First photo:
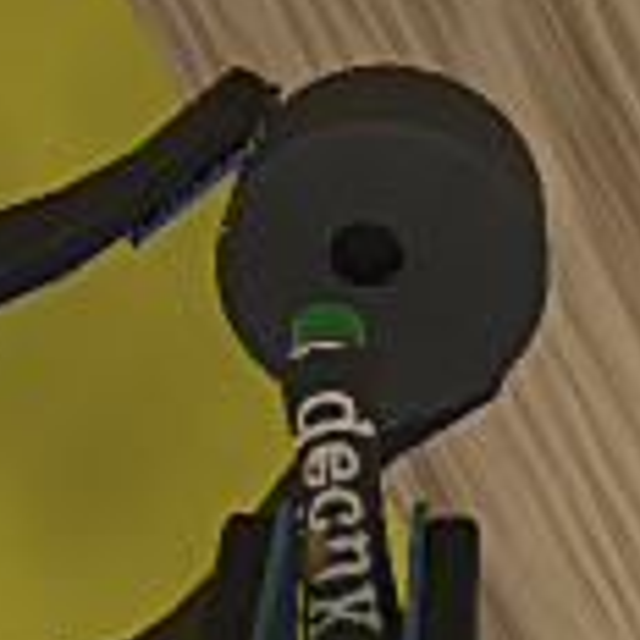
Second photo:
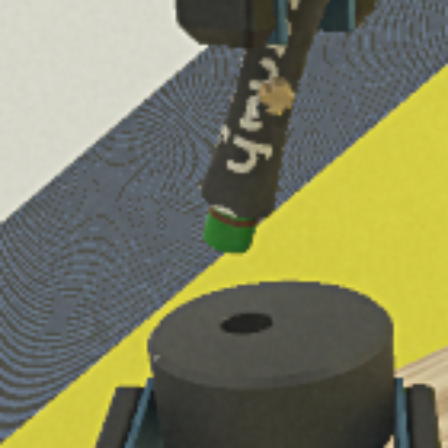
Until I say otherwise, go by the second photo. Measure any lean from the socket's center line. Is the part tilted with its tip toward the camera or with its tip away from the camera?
It's tilted 10° with its tip away from the camera.
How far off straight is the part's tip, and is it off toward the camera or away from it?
10°, away from the camera
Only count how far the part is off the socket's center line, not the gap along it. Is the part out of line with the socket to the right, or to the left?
left
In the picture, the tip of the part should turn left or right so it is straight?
right
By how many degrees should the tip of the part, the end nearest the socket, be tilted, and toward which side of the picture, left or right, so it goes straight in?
19° to the right
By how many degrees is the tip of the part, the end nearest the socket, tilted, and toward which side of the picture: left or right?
19° to the left
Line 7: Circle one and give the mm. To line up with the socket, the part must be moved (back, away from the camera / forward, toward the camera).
Back, away from the camera, 2.3 mm
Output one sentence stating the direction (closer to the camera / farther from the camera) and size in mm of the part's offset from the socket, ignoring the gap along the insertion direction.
The part is 2.3 mm closer to the camera.
